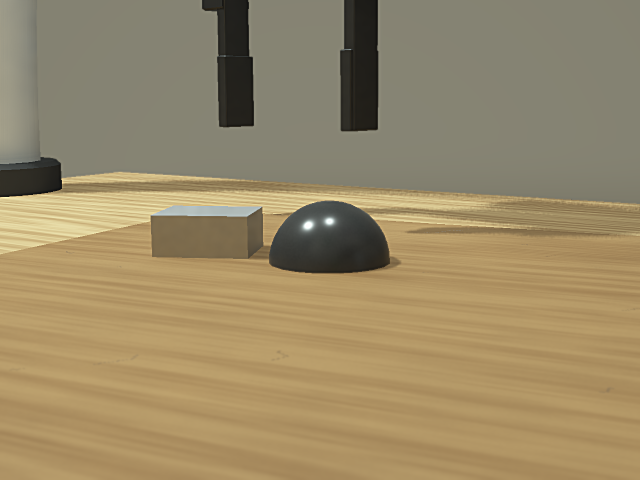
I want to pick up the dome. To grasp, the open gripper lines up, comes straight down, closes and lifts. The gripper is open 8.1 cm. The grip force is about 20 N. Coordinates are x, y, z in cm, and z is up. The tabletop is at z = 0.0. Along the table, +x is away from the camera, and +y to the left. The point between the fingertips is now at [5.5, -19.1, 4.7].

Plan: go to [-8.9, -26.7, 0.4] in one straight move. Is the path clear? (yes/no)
no
